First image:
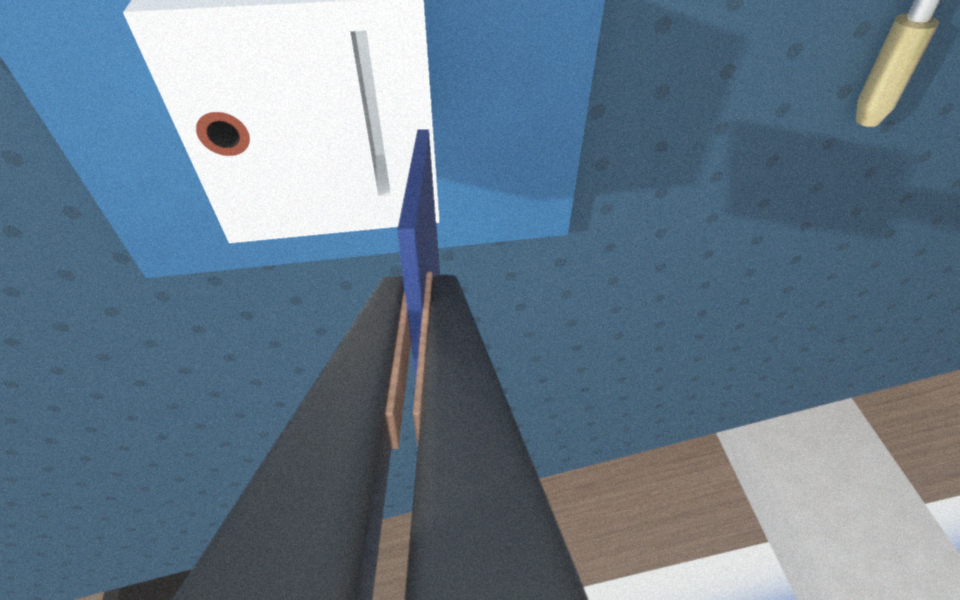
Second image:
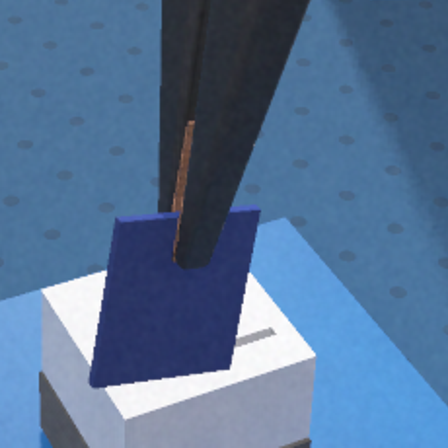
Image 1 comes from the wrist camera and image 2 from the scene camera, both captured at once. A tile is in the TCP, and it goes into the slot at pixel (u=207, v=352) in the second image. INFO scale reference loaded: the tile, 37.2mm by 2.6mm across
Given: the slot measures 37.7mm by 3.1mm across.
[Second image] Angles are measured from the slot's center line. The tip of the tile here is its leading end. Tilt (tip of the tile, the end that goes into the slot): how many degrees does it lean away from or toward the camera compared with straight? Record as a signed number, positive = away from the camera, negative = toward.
-12°
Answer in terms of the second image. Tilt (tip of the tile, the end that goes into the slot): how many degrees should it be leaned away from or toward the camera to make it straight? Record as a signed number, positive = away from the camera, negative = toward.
12°
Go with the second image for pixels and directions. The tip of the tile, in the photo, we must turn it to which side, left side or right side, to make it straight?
right
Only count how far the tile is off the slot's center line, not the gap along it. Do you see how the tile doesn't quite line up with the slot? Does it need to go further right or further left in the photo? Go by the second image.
It needs to go further right.
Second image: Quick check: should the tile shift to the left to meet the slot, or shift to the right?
It should shift to the right.
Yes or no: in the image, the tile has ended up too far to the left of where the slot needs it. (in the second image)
Yes
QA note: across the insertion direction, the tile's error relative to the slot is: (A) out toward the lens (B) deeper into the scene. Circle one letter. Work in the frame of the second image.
A
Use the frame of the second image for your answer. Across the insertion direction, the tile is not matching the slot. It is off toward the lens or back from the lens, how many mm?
Toward the lens, 17 mm.
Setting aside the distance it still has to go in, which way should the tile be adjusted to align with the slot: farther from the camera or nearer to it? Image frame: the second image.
Farther
